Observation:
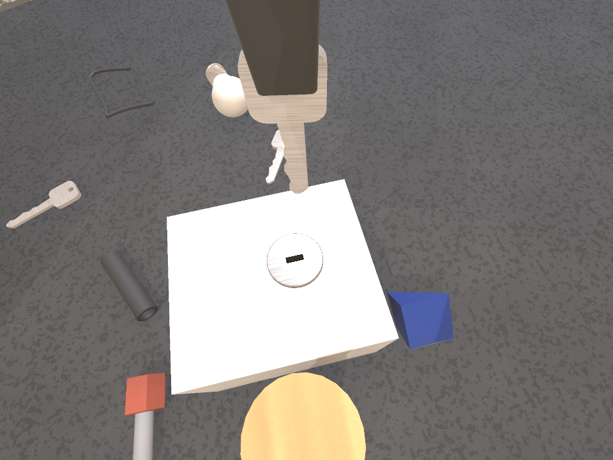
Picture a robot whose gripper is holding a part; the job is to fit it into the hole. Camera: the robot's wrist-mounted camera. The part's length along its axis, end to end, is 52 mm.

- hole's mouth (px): (294, 258)
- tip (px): (298, 191)
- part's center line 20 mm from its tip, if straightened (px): (293, 153)
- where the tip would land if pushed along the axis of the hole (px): (303, 237)
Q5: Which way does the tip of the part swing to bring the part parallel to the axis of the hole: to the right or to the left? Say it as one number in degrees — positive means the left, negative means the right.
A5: 0.0
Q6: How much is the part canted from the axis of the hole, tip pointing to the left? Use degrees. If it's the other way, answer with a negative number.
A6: 0.0
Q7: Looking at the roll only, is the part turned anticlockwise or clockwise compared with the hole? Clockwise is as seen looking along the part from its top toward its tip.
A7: clockwise
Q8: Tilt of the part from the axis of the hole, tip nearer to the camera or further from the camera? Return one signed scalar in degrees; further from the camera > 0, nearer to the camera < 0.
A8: 0.0
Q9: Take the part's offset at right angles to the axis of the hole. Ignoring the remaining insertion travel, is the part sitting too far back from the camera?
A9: Yes.
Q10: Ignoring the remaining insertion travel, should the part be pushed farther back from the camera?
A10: No.
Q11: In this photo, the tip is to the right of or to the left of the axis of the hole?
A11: right
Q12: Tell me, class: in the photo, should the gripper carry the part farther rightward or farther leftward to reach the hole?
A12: It should carry it farther leftward.
